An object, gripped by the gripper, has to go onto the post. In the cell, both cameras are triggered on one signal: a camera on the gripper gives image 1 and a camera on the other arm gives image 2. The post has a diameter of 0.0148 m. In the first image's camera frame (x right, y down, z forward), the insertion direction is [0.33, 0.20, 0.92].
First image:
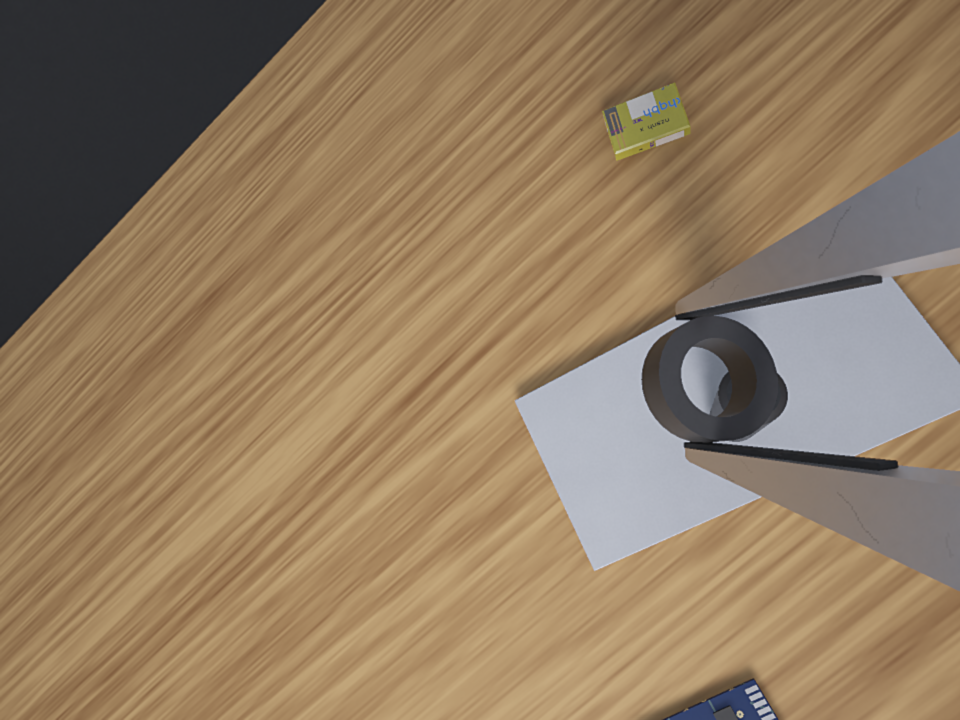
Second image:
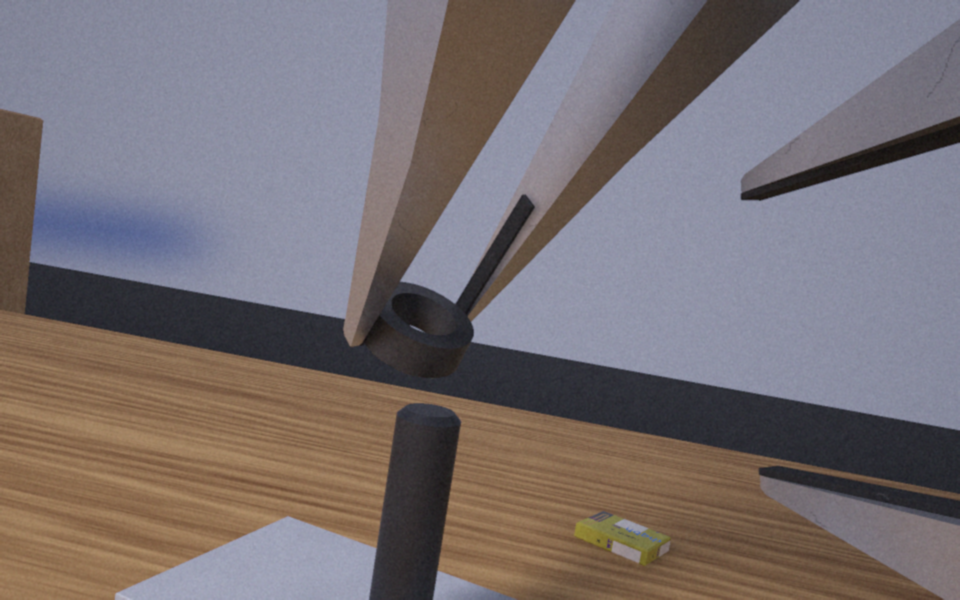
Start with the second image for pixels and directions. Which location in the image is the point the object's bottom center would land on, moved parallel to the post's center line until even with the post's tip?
(401, 395)
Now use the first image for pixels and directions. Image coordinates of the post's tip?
(753, 393)
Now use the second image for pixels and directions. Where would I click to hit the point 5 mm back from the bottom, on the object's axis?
(417, 326)
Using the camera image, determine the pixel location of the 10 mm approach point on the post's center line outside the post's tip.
(436, 366)
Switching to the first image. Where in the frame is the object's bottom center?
(697, 383)
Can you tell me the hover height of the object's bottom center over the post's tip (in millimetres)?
12.6
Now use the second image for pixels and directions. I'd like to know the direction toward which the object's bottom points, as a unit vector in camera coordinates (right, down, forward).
[-0.42, 0.80, 0.44]
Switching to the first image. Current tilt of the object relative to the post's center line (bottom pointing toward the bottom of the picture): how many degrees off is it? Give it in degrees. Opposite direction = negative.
-2
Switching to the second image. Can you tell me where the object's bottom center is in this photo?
(409, 343)
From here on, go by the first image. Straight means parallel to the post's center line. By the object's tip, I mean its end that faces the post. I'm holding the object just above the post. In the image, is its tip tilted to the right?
No
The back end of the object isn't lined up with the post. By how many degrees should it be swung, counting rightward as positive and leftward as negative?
-27°
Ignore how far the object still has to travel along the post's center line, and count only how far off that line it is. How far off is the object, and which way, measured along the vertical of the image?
0.8 mm toward the top
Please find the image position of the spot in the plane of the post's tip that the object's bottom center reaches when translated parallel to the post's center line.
(695, 392)
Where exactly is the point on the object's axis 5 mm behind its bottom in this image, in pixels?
(709, 380)
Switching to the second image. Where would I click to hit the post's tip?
(430, 409)
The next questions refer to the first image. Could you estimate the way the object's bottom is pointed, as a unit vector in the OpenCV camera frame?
[-0.13, 0.19, 0.97]
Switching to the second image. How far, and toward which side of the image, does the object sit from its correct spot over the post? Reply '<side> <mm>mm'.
left 7.0mm
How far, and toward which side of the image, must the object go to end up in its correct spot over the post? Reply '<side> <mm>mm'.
right 7.0mm
